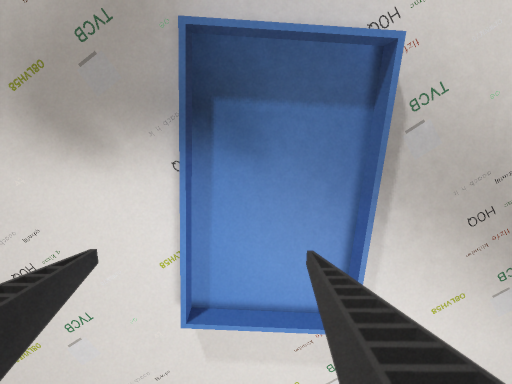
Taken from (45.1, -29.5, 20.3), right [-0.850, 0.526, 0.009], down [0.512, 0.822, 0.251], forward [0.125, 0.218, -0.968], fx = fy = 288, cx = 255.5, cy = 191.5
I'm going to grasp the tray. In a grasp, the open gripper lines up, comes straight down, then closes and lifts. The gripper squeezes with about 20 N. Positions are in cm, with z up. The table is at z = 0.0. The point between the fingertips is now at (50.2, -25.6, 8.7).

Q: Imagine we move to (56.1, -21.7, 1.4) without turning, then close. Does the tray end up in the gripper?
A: Yes.
